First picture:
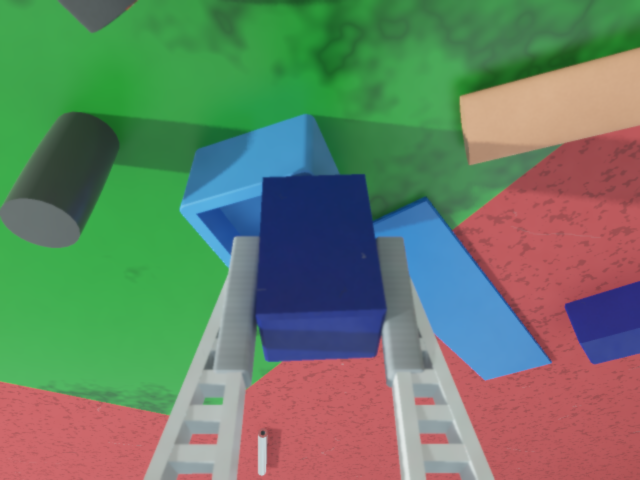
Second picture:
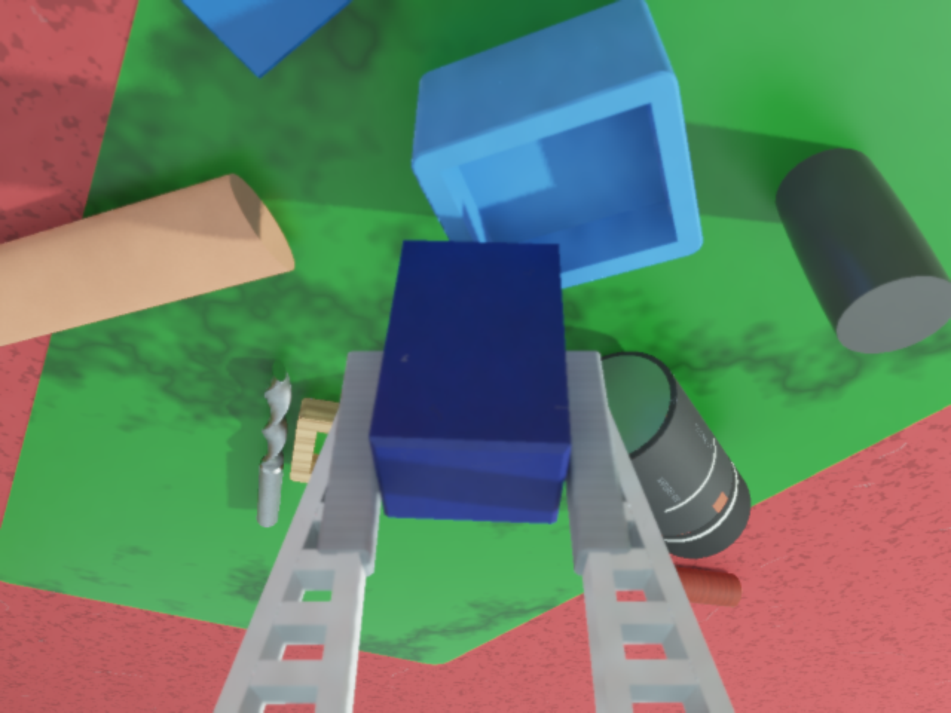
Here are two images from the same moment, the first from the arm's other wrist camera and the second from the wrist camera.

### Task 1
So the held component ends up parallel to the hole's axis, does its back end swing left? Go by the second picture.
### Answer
No
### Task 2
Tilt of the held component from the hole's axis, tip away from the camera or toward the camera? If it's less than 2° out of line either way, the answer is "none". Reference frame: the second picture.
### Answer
none
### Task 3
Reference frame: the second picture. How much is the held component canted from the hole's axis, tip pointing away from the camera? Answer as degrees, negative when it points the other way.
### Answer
+1.1
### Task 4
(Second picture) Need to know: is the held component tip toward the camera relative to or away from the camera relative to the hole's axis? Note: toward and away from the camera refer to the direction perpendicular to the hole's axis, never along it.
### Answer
Away
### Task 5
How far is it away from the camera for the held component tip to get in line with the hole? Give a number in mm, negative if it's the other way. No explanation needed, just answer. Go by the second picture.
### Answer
-13
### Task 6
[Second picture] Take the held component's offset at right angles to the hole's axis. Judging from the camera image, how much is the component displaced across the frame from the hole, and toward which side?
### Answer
15 mm toward the left
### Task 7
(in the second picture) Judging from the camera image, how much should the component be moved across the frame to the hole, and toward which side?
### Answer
15 mm toward the right
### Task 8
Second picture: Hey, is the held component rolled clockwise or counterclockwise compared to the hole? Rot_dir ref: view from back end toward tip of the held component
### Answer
Clockwise
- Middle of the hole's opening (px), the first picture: (268, 230)
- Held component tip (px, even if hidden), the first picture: (314, 201)
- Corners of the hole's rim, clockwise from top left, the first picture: (195, 213), (302, 183), (335, 245), (241, 268)
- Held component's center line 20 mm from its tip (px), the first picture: (317, 260)
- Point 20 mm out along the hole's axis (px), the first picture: (263, 285)
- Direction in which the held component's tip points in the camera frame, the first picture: [-0.05, -0.77, 0.64]
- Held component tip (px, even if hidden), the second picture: (480, 283)
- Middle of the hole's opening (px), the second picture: (564, 208)
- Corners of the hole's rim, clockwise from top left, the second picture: (439, 171), (651, 102), (678, 241), (497, 290)
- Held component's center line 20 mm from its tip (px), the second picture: (476, 369)
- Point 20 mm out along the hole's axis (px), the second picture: (576, 293)
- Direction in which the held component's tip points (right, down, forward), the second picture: [0.04, -0.75, 0.66]
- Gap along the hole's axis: 3 mm
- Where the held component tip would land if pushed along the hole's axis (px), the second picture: (480, 274)
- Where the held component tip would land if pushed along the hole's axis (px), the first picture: (314, 194)
